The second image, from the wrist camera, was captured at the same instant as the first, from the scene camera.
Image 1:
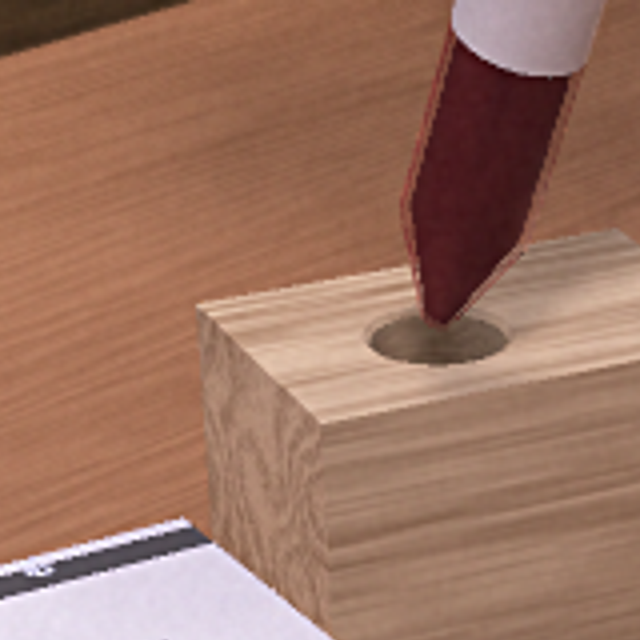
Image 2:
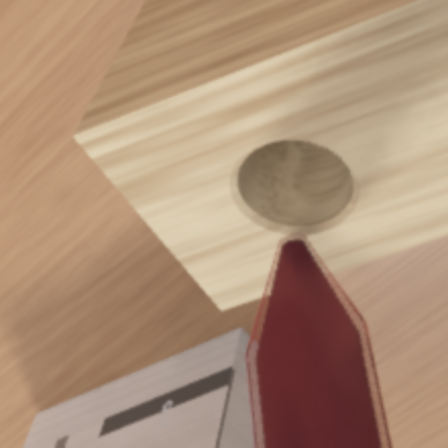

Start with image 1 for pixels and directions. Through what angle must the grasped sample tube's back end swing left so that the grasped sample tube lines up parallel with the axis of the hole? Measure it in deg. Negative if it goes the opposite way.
15
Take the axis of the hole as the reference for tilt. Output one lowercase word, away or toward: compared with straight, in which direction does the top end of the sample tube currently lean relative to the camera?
toward
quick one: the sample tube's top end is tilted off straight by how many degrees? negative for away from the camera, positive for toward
+13°
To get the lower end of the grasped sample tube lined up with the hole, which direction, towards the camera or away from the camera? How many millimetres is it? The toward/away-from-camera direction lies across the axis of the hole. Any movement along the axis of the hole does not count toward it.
away, 6.0 mm
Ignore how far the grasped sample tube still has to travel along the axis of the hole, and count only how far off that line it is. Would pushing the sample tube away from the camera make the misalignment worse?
No
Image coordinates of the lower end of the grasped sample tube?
(436, 319)
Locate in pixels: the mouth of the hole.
(438, 334)
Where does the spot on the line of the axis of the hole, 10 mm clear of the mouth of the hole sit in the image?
(436, 262)
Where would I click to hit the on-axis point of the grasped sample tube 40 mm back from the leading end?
(514, 56)
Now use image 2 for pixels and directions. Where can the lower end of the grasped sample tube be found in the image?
(292, 241)
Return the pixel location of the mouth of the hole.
(294, 189)
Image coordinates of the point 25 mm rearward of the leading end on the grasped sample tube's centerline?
(318, 415)
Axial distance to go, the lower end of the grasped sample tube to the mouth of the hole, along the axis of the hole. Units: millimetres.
4.6 mm
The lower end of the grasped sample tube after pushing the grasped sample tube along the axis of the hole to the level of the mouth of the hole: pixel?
(296, 217)
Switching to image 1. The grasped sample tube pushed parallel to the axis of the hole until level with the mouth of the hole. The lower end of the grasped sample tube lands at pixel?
(437, 352)
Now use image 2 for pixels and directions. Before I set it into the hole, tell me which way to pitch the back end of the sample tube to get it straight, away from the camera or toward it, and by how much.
Toward the camera by 10°
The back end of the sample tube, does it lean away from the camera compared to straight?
Yes
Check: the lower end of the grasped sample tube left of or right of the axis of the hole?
right
